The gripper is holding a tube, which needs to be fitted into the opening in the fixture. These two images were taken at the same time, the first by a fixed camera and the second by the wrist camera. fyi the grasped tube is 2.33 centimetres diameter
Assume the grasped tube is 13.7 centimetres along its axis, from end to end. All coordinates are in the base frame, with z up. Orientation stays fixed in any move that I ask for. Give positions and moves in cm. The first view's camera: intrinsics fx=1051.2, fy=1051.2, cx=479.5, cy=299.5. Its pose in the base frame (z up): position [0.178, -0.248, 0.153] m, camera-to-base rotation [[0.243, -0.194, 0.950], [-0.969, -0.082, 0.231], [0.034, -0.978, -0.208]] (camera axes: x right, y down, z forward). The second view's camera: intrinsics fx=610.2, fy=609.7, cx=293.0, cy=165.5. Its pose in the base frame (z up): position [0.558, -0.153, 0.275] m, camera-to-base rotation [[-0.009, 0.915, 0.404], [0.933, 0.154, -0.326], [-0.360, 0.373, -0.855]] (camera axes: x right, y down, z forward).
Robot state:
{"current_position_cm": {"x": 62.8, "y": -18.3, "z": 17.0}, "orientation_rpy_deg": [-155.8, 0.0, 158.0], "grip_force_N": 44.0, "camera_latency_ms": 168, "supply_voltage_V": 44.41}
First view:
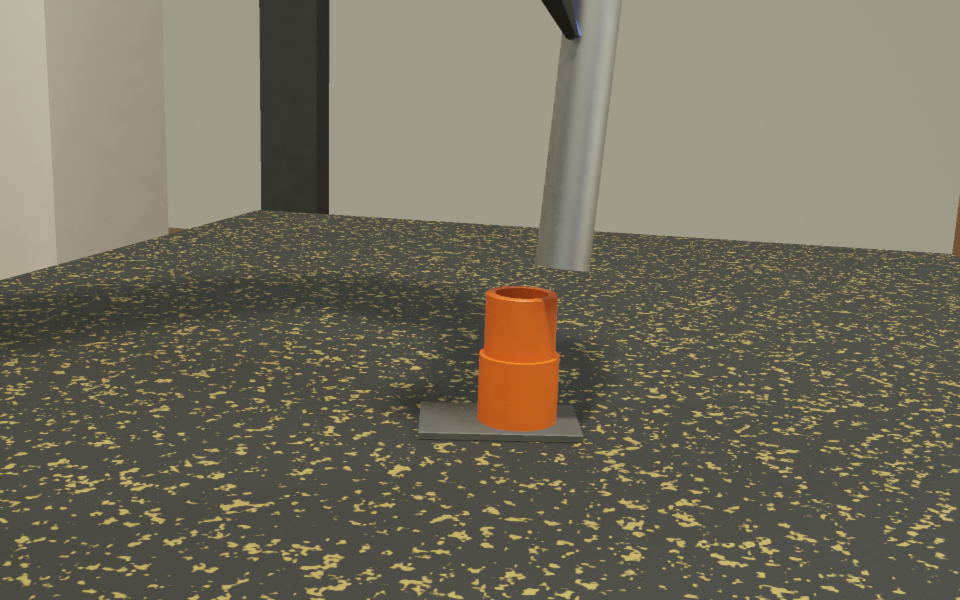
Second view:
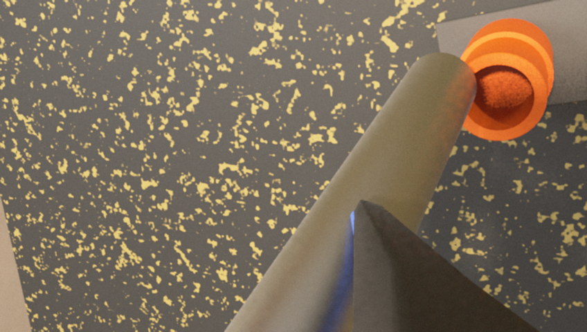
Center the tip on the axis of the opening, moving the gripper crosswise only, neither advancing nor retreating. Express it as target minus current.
{"x": 0.6, "y": 1.8, "z": 0.0}
